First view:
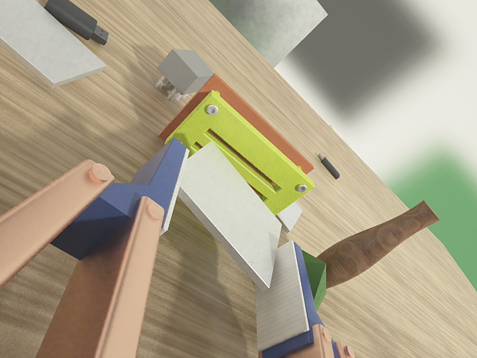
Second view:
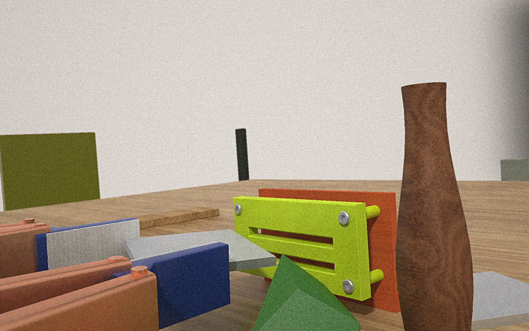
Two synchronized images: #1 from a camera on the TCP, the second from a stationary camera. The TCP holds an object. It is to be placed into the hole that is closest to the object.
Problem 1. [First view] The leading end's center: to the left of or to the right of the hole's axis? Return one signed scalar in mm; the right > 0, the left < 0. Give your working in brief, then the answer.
Leading end at [245, 185], hole at [244, 162]
Gap along the axis ≈ 21.3 mm
Pushed straight in, it lands at [244, 162]
Its miss has a component of 0.0 px to the right
Scale that way ≈ 1.78 px/mm
Offset = 0.0 / 1.78 = 0.0 mm
So: 0.0
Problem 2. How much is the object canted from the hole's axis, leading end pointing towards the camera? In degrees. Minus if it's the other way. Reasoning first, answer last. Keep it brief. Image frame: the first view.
Leading end at [245, 185]
50 mm back along its center line: [217, 234]
If it were straight, that would be at [245, 263]
The difference has a component of 24.0 px nearer to the camera
At about 1.88 px/mm, that's 24.0 / 1.88 = 12.8 mm
Its rear end leans asin(12.8 / 50) = 15° that way, so its leading end points further from the camera
So: -15
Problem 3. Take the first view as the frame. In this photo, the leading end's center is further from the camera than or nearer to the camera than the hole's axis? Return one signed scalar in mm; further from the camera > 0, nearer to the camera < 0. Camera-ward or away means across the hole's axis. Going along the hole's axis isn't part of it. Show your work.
The first view: leading end at [245, 185], hole at [244, 162]
The second view: leading end at [250, 245], hole at [286, 236]
Let g be the gap along the axis, d the offset away from the first view's camera, and s the offset to the right in the first view
s ≈ 0.0 mm
In the first view it looks 11.3 mm out along the axis: 0.53 g + 0.85 d = 11.3
In the second view it looks 15.8 mm out along the axis: 0.74 g - 0.34 d - 0.58 s = 15.8
Solving: g = 21.3 mm, d = 0.0 mm
So: 0.0
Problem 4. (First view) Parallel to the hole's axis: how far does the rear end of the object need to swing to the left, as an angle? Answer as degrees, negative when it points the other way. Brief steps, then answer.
Leading end at [245, 185]
50 mm back along its center line: [217, 234]
If it were straight, that would be at [245, 263]
The difference has a component of 27.4 px to the left
At about 2.71 px/mm, that's 27.4 / 2.71 = 10.1 mm
Its rear end leans asin(10.1 / 50) = 12° that way, so its leading end points to the right
So: -12
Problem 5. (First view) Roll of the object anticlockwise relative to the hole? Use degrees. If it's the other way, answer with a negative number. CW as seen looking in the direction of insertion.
-4
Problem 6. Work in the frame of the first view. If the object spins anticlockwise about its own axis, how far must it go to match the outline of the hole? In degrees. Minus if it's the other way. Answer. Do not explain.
+4
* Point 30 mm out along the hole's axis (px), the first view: [245, 195]
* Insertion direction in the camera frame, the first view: [0.01, -0.57, 0.82]
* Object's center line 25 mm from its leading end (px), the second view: [194, 251]
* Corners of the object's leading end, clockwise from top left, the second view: [230, 229], [276, 256], [276, 265], [230, 236]
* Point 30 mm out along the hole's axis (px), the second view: [235, 249]
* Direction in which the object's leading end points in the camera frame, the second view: [0.93, -0.04, 0.38]
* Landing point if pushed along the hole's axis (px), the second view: [286, 236]
